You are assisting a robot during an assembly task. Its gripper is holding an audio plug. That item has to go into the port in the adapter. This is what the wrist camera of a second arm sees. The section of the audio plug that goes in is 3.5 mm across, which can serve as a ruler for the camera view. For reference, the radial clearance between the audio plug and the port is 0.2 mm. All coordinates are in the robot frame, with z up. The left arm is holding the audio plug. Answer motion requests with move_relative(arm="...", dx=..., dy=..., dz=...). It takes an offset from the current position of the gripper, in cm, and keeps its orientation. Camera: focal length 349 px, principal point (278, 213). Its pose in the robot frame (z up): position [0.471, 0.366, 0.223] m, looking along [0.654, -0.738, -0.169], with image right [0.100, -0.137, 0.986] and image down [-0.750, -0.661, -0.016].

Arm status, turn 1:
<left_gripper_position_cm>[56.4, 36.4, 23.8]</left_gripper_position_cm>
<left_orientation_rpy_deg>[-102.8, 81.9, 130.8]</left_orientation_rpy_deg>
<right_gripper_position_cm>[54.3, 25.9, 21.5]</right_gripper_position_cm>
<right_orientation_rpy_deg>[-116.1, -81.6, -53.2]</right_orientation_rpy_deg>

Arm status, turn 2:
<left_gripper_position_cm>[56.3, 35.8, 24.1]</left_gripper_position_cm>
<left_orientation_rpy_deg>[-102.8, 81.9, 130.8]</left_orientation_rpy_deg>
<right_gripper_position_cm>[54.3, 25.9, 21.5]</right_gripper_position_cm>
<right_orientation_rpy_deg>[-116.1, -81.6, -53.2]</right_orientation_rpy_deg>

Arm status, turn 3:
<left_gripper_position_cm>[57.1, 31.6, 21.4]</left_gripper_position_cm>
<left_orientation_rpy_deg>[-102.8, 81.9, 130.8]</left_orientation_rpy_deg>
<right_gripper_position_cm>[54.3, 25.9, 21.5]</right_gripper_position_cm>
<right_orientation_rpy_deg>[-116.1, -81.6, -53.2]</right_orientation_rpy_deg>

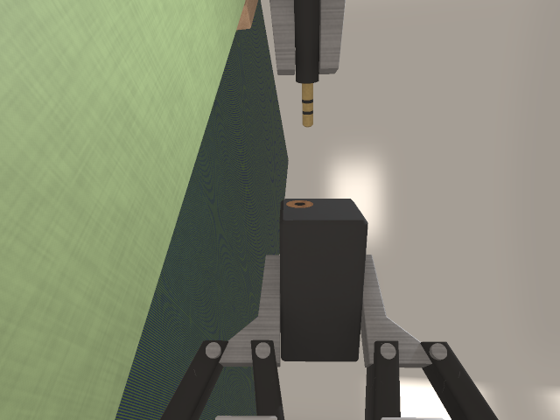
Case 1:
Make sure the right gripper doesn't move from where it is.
move_relative(arm="right", dx=0.0, dy=0.0, dz=0.0)
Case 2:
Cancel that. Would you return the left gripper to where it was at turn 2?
move_relative(arm="left", dx=-0.8, dy=4.2, dz=2.7)
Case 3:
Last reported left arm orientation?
[-102.8, 81.9, 130.8]
